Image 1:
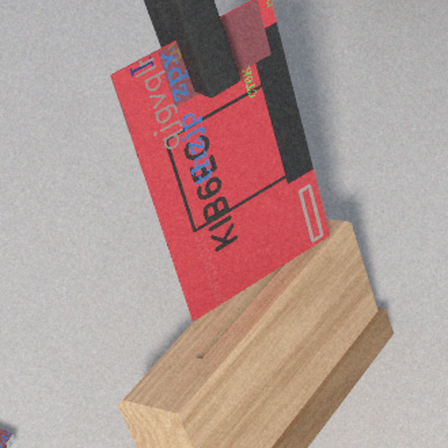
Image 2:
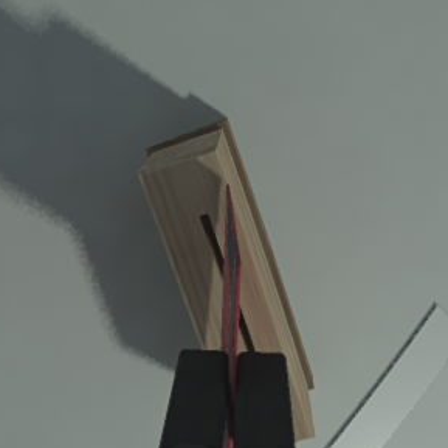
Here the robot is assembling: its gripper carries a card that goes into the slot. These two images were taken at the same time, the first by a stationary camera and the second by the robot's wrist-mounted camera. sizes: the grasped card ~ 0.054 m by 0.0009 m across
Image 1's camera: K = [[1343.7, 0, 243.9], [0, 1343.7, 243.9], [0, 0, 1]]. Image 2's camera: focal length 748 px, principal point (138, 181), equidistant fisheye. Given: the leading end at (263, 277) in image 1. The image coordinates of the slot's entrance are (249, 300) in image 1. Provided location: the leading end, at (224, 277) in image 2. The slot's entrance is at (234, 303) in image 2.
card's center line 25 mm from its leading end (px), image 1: (243, 212)
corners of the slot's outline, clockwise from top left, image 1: (292, 246), (299, 247), (202, 358), (195, 357)
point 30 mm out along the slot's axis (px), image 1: (220, 221)
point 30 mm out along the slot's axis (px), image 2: (232, 343)
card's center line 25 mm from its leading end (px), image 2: (226, 305)
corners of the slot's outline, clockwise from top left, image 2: (199, 216), (207, 213), (266, 383), (258, 386)
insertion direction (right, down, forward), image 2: [0.14, -0.19, 0.97]
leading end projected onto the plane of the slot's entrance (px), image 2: (224, 275)
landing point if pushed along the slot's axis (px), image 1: (264, 282)

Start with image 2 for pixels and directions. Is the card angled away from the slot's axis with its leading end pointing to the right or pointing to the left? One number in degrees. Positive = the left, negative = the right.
+2

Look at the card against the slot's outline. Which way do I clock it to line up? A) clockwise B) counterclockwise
B

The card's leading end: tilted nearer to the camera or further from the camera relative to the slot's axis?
further

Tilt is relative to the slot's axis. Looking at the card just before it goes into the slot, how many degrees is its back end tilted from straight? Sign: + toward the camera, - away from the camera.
+2°

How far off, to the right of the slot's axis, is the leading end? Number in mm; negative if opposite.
-3

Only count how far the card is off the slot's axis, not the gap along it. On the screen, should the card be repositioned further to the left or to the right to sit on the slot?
It should be repositioned further to the right.

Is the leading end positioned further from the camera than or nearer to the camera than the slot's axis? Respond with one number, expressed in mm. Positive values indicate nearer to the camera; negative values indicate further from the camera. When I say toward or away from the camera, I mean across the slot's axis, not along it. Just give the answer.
+8

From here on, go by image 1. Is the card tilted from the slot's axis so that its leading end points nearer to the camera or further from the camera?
further

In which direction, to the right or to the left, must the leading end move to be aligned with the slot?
left
